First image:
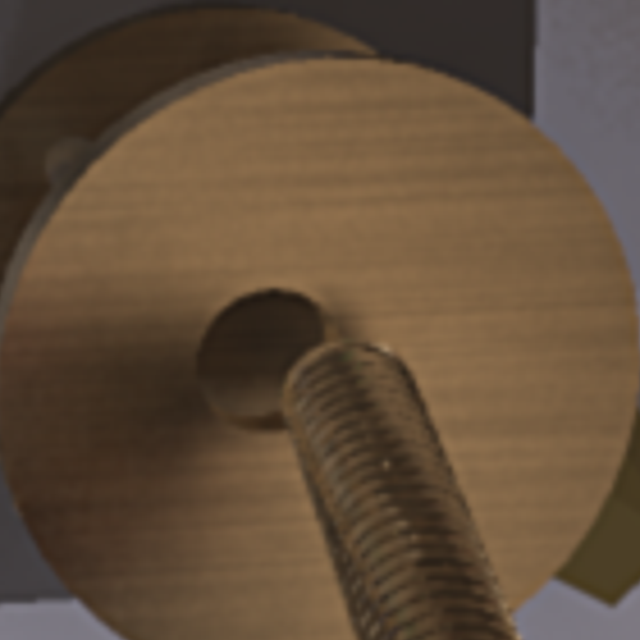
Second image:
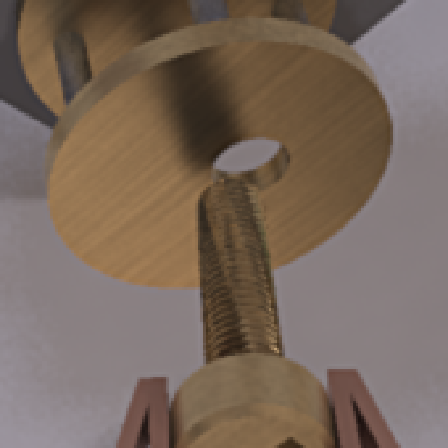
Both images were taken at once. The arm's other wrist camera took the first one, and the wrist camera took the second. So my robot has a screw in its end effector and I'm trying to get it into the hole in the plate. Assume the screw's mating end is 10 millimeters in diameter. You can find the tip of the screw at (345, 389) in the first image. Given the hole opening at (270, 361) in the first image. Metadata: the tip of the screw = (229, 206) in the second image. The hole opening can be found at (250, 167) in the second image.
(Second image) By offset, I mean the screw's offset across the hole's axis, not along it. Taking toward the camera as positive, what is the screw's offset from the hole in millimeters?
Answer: -1 mm
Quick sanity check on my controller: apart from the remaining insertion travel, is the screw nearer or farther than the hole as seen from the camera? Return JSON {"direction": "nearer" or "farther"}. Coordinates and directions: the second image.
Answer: {"direction": "farther"}
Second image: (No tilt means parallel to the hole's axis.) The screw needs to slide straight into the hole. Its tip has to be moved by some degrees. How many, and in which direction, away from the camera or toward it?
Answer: 18.4 degrees, toward the camera.
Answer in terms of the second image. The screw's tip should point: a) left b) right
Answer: a
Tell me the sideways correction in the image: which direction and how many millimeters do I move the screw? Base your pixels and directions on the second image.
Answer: Right, 4 mm
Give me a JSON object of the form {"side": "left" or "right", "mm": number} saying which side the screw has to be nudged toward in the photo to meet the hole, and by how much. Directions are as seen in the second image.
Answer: {"side": "right", "mm": 4}
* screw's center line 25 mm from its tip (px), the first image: (426, 607)
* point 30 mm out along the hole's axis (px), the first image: (402, 485)
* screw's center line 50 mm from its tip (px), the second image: (251, 441)
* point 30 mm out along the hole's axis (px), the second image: (300, 335)
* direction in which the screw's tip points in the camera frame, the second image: [0.02, -0.68, 0.74]
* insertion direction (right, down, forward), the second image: [-0.16, -0.84, 0.51]
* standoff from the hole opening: 5 mm
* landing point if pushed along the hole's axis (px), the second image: (223, 182)
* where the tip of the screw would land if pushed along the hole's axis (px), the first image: (326, 372)
